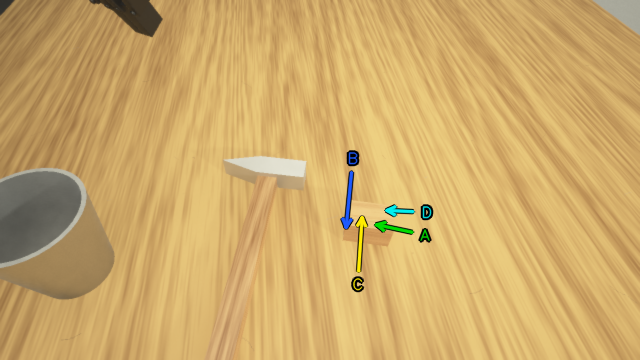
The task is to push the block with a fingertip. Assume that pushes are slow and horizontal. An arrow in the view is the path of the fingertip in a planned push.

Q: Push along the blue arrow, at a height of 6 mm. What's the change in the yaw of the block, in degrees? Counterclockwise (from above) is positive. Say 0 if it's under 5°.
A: 66
